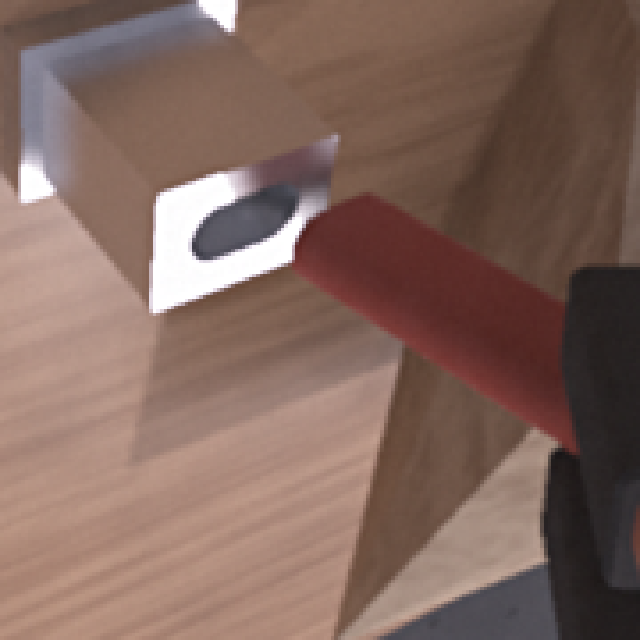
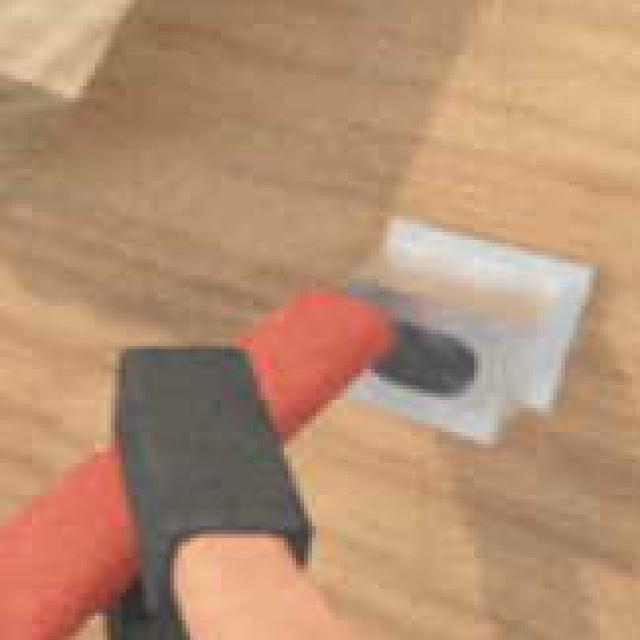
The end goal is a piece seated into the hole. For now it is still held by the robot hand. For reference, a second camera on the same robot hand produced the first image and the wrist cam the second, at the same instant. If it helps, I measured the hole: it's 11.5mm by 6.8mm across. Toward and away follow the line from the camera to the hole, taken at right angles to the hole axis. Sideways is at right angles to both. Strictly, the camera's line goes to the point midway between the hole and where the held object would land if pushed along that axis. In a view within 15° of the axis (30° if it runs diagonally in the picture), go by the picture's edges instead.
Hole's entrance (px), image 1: (245, 223)
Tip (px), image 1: (337, 234)
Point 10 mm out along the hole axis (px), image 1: (310, 295)
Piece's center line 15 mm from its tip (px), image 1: (458, 308)
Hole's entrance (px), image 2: (419, 359)
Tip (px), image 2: (339, 324)
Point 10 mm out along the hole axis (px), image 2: (390, 385)
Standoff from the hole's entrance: 3.1 mm
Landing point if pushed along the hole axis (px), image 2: (349, 317)
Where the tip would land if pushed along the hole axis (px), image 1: (317, 213)
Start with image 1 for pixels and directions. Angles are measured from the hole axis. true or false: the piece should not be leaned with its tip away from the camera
true
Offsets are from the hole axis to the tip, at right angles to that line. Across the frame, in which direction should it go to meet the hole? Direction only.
left
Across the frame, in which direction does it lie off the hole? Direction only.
right
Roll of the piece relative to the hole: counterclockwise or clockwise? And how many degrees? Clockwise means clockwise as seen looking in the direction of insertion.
1.9° clockwise
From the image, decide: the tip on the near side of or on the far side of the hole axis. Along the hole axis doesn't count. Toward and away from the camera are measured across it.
Far side
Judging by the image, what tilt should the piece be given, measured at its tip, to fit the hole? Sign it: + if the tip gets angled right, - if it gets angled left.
11.2°
